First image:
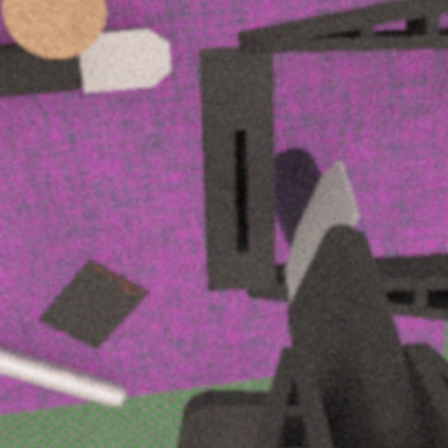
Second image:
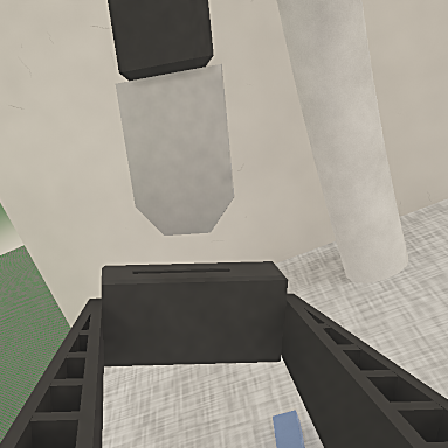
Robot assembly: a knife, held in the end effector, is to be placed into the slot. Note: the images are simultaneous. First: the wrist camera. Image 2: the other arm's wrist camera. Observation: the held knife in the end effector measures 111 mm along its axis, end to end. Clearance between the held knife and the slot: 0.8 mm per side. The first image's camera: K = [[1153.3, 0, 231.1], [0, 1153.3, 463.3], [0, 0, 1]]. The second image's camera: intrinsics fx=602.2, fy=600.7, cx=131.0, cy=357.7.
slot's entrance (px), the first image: (241, 192)
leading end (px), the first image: (310, 204)
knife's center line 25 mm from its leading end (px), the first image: (320, 249)
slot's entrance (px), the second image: (181, 271)
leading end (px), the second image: (187, 234)
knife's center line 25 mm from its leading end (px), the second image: (173, 129)
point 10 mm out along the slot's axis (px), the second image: (181, 236)
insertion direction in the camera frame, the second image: [0.02, 0.90, 0.43]
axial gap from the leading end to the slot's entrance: 13.9 mm
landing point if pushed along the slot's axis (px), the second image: (186, 286)
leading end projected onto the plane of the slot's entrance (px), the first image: (304, 191)

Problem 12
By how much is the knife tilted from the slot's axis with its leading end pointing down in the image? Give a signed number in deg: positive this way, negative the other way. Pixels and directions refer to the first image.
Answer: -8.4

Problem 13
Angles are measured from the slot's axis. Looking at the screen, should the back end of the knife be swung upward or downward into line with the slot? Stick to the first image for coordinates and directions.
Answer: upward

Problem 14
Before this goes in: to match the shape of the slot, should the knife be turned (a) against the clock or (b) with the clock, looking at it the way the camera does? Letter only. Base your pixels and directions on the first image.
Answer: a

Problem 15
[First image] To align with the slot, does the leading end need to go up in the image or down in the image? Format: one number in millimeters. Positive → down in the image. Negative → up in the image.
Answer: 0.3

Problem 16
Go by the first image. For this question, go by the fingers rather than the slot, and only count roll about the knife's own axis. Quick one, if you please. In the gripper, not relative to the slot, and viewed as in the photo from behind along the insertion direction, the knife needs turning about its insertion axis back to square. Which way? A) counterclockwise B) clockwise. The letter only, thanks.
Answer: A

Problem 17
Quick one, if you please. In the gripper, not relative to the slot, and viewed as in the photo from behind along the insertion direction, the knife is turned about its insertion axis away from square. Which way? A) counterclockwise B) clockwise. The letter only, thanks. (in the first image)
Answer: B

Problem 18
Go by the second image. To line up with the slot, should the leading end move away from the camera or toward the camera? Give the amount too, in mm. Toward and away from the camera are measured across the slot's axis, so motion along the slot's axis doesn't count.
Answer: 13.9 mm away

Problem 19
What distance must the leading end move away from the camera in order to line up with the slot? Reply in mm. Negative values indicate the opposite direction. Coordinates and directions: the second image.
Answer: 13.9
